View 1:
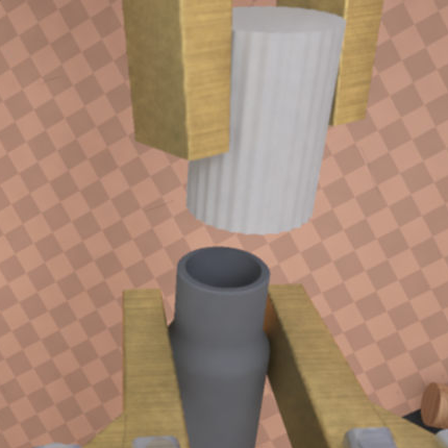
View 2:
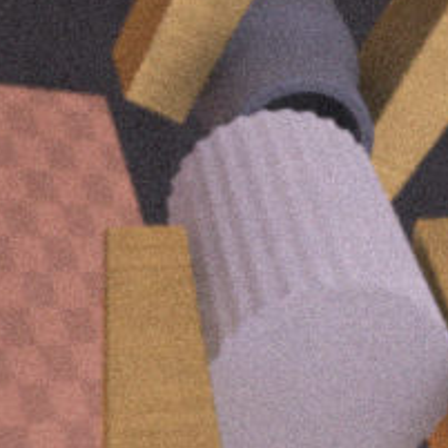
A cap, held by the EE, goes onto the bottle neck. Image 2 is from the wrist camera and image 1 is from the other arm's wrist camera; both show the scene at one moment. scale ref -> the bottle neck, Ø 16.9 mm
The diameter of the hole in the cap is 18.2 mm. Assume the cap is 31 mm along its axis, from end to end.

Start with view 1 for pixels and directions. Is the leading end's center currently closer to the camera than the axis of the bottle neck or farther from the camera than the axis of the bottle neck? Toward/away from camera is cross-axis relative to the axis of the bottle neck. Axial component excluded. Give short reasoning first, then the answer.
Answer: View 1: leading end at [248, 205], bottle neck at [223, 267]
View 2: leading end at [272, 203], bottle neck at [300, 147]
Let g be the gap along the axis, d the offset away from view 1's camera, and s the offset to the right in view 1
s ≈ 3.2 mm
In view 1 it looks 11.4 mm out along the axis: 0.86 g + 0.51 d - 0.01 s = 11.4
In view 2 it looks -4.7 mm across the axis (right is positive): -0.91 d - 0.42 s = -4.7
Solving: g = 11.1 mm, d = 3.7 mm
=> Farther

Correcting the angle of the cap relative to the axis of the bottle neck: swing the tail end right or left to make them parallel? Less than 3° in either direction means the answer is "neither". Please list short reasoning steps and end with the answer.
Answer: Leading end at [248, 205]
30 mm back along its center line: [269, 27]
If it were straight, that would be at [269, 27]
The difference has a component of 0.0 px right
At about 6.7 px/mm, that's 0.0 / 6.7 = 0.0 mm
Its tail end leans asin(0.0 / 30) = 0° that way
=> neither

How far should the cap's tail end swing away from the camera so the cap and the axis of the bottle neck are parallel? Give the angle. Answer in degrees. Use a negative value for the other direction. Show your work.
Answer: If it were straight, the cap would be seen about 65° from end-on
It's seen about 65° from end-on
Its tail end leans 65 - 65 = 0°
=> 0
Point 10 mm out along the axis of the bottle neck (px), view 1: [228, 218]
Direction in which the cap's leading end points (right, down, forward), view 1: [0.01, 0.85, 0.53]
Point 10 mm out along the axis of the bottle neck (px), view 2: [317, 192]
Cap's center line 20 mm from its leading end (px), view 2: [307, 313]
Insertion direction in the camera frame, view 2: [-0.08, -0.54, 0.84]
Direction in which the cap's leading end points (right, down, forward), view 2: [-0.08, -0.54, 0.84]
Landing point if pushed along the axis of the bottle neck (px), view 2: [256, 152]
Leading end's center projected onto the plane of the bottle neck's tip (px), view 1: [242, 259]
